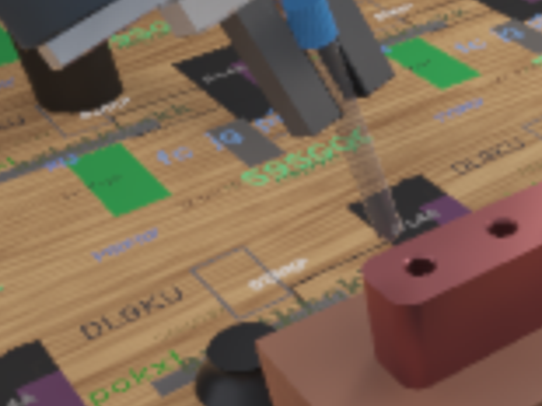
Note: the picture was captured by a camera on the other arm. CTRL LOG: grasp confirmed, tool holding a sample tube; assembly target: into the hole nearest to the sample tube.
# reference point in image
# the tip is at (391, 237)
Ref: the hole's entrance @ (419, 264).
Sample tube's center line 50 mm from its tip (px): (339, 98)
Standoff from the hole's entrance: 9.3 mm
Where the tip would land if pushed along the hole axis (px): (394, 261)
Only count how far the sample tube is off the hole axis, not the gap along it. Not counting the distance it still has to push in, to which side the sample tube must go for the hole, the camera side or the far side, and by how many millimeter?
To the camera side, 3.0 mm.
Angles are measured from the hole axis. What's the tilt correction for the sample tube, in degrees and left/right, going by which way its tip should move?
10.0° left
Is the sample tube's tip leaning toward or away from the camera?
It's leaning away from the camera.
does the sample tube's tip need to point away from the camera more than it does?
no
